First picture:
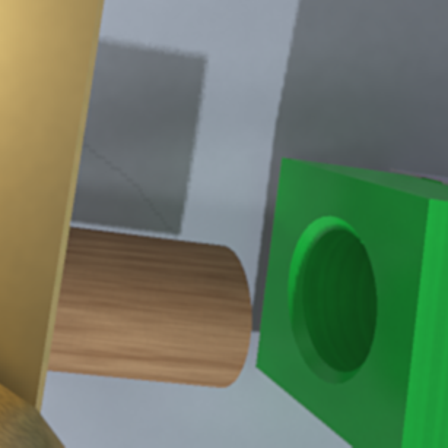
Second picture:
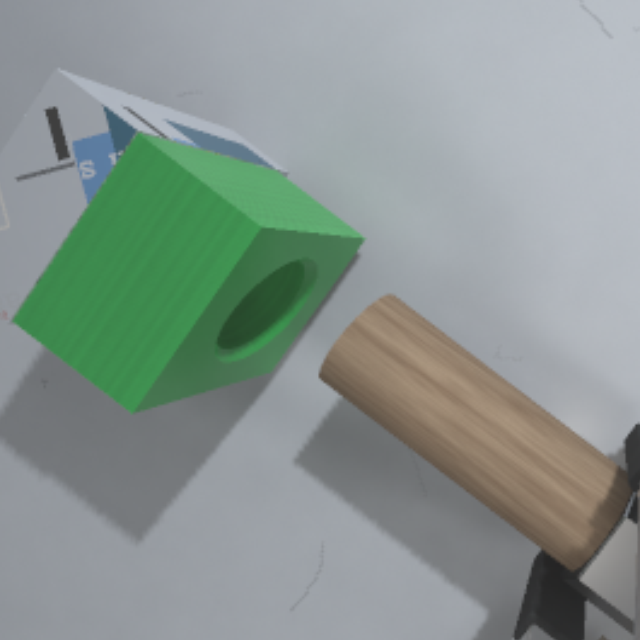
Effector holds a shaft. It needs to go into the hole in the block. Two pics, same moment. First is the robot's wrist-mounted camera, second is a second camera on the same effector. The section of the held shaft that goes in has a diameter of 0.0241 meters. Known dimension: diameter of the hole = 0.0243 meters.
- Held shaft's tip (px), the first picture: [219, 314]
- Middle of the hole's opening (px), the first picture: [328, 297]
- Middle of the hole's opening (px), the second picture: [269, 310]
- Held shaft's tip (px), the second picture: [358, 337]
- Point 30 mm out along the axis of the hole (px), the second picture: [378, 393]
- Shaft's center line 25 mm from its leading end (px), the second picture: [447, 404]
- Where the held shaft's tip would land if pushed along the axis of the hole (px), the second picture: [294, 287]
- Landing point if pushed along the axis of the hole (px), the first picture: [313, 325]

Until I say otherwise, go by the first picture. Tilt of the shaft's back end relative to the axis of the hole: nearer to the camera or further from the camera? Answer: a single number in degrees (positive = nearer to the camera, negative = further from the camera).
0

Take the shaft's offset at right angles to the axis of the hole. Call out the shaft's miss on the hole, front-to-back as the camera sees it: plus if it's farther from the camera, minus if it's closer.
+4.9 mm

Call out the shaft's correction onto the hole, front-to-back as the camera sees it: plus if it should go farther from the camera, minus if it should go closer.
-4.9 mm

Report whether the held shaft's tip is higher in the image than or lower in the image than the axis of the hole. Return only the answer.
Lower

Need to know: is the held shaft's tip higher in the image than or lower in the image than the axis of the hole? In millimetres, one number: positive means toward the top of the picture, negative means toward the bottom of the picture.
-5.0

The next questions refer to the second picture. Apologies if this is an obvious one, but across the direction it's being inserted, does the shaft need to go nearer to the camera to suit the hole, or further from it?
nearer
